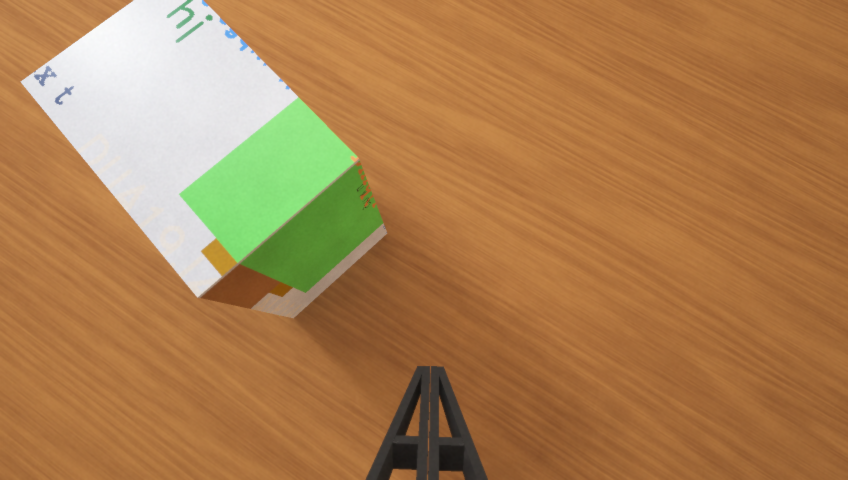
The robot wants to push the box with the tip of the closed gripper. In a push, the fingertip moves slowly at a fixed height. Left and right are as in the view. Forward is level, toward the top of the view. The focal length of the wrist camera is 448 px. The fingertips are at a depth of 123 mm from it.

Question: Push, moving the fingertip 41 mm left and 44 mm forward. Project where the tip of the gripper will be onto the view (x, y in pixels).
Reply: (292, 219)

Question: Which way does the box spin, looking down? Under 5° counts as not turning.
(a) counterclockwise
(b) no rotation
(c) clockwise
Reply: b

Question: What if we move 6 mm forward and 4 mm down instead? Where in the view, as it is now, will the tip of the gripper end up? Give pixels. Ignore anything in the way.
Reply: (430, 353)

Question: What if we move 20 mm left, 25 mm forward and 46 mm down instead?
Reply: (378, 299)

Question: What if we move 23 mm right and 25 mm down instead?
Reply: (500, 370)

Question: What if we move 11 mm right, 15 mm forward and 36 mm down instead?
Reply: (461, 326)

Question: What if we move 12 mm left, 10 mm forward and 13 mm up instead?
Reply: (383, 334)

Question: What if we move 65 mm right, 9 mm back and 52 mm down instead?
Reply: (600, 390)

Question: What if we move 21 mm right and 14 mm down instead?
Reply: (499, 371)

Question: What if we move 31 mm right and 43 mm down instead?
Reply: (515, 367)
